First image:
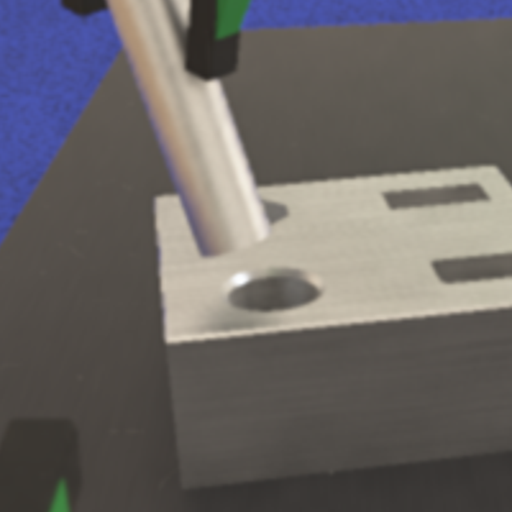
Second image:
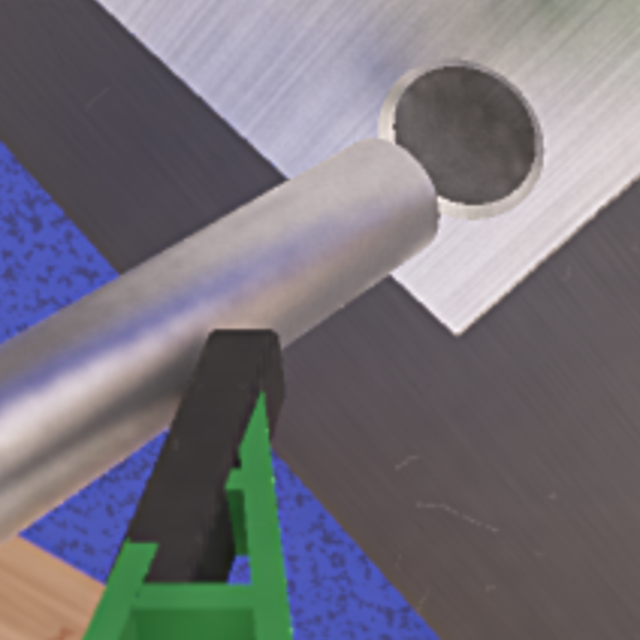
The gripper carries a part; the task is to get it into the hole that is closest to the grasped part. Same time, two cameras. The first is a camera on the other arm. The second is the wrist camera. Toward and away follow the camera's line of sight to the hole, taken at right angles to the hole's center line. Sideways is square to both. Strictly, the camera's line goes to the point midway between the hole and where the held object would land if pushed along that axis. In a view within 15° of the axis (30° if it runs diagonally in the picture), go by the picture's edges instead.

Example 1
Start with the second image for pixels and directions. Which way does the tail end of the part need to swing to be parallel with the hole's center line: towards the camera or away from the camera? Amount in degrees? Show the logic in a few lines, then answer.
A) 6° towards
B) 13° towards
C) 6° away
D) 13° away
Tip at (389, 196)
50 mm back along its center line: (69, 398)
If it were straight, that would be at (200, 419)
The difference has a component of 84.9 px away from the camera
At about 7.46 px/mm, that's 84.9 / 7.46 = 11.4 mm
Its tail end leans asin(11.4 / 50) = 13° that way, so its tip points towards the camera
=> B
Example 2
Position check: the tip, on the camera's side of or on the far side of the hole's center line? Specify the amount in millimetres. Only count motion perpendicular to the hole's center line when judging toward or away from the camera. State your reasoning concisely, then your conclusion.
The second image: tip at (389, 196), hole at (460, 141)
The first image: tip at (235, 243), hole at (272, 288)
Let g be the gap along the axis, d the offset away from the second image's camera, and s the offset to the right in the second image
s ≈ -2.5 mm
In the second image it looks 11.1 mm out along the axis: 0.49 g + 0.87 d + 0.01 s = 11.1
In the first image it looks 10.2 mm out along the axis: 0.91 g - 0.07 d - 0.41 s = 10.2
Solving: g = 10.6 mm, d = 6.8 mm
=> 6.8 mm to the far side
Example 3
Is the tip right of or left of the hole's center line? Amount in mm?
2.5 mm left
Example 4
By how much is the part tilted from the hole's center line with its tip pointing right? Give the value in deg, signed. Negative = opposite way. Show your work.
Tip at (389, 196)
50 mm back along its center line: (69, 398)
If it were straight, that would be at (200, 419)
The difference has a component of 118.7 px left
At about 10.48 px/mm, that's 118.7 / 10.48 = 11.3 mm
Its tail end leans asin(11.3 / 50) = 13° that way, so its tip points right
=> +13
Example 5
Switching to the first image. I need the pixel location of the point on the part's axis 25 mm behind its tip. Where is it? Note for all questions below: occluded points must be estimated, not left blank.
(195, 131)
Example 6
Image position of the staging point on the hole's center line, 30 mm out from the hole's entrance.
(263, 155)
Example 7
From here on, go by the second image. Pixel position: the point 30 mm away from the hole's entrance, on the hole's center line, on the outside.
(377, 244)
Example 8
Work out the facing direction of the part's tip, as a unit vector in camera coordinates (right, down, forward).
[0.54, -0.41, 0.73]
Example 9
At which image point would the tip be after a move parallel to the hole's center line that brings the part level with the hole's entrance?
(417, 163)
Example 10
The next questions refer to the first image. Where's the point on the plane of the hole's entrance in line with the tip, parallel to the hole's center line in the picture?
(239, 288)
